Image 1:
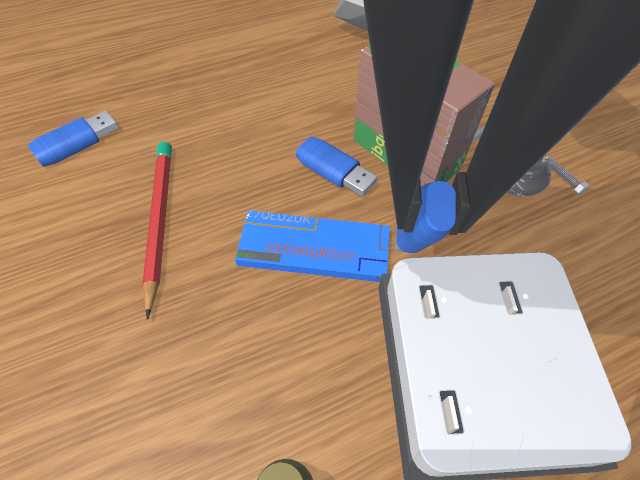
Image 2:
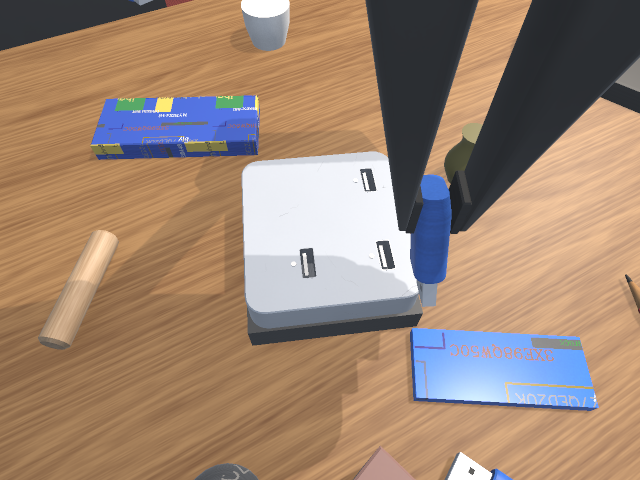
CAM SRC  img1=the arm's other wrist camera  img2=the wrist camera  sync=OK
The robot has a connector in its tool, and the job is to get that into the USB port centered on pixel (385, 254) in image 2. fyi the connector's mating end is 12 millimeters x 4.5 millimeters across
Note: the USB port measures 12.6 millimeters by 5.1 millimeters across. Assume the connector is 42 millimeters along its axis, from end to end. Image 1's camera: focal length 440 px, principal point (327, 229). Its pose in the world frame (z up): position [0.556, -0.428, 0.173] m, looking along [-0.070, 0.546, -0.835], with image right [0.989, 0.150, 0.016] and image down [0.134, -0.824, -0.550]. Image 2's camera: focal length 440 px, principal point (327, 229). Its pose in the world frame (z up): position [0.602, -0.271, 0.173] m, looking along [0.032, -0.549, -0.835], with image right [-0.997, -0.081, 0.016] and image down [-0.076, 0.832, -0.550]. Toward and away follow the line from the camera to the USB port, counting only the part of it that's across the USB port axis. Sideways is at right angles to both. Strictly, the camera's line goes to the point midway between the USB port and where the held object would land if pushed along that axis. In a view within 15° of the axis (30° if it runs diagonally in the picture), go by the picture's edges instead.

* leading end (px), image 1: (401, 235)
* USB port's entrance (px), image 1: (429, 301)
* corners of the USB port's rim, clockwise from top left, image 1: (419, 285), (432, 285), (439, 317), (425, 318)
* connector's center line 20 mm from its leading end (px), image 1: (417, 223)
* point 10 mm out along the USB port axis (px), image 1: (435, 289)
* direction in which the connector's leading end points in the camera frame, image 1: [-0.09, 0.21, 0.97]
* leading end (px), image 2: (425, 294)
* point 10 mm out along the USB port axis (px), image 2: (388, 240)
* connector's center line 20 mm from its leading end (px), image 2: (428, 247)
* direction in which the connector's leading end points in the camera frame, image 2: [0.09, 0.81, 0.58]
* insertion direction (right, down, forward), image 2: [-0.02, 0.55, 0.84]
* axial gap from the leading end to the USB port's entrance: 9.7 mm
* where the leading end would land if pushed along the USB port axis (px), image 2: (420, 305)
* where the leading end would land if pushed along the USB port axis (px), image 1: (397, 249)

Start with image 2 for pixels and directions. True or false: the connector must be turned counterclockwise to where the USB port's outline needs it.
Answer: True

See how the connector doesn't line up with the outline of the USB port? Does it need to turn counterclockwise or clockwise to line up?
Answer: counterclockwise

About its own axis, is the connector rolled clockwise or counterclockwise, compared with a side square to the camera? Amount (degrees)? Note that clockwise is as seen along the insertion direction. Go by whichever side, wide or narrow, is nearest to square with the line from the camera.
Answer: 12° counterclockwise

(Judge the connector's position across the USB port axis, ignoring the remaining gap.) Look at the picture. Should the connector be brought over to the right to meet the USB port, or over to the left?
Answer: left

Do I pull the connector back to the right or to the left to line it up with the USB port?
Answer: left

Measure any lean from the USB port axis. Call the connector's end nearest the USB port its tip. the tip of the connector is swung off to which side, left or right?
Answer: right

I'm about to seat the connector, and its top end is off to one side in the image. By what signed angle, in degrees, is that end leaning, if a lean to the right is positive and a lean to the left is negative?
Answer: -13°

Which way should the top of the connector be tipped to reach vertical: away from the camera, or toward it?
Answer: toward

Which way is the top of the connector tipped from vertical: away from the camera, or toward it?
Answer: away

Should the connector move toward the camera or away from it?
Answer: away
